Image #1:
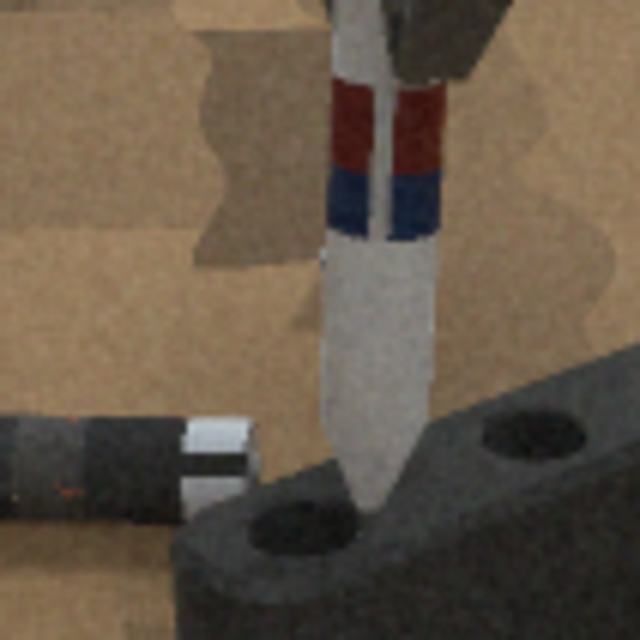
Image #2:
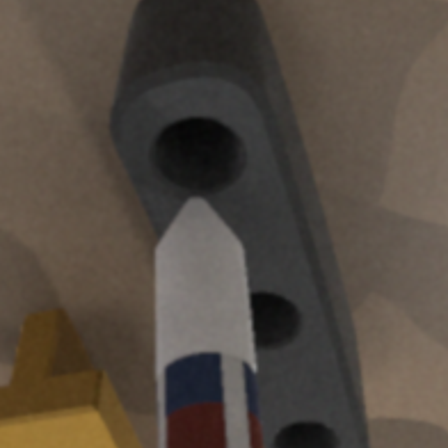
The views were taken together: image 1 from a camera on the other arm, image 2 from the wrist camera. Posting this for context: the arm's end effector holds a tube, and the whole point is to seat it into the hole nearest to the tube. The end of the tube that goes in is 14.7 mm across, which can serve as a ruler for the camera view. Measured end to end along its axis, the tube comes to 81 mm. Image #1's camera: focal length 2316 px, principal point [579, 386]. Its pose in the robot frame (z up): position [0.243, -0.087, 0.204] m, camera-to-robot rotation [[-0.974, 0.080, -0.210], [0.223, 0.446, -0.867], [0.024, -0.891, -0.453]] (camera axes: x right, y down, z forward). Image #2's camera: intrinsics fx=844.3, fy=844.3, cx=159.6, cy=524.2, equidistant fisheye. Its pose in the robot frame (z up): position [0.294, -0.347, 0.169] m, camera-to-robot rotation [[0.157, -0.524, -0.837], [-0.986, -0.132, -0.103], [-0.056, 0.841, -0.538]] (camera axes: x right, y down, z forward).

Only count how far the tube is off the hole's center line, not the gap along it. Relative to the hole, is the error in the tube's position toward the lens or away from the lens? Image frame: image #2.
Away from the lens

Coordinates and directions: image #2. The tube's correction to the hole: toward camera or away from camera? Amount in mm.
Toward camera, 9.5 mm.

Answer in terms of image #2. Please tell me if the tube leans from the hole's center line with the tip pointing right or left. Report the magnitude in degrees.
4 degrees left

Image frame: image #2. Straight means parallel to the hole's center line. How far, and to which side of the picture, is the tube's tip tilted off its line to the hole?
4° to the left

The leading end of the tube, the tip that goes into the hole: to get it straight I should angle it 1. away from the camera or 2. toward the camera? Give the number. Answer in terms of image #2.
1

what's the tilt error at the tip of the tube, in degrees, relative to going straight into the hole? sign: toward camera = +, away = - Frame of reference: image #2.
+5°
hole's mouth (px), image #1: [301, 525]
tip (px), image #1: [369, 504]
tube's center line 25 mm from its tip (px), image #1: [377, 333]
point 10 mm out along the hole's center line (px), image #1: [299, 460]
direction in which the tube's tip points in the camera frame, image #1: [-0.08, 0.93, 0.36]
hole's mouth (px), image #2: [197, 156]
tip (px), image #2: [196, 205]
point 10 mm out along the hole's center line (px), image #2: [196, 189]
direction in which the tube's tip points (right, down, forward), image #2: [-0.01, -0.89, 0.46]
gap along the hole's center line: 1.3 mm
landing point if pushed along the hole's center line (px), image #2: [196, 200]
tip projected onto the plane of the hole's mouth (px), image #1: [369, 513]

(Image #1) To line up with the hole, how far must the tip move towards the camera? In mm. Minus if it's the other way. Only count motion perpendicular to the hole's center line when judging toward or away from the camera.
+2.6

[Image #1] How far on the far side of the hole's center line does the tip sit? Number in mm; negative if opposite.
+2.6

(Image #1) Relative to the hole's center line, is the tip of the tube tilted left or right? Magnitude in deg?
4 degrees left
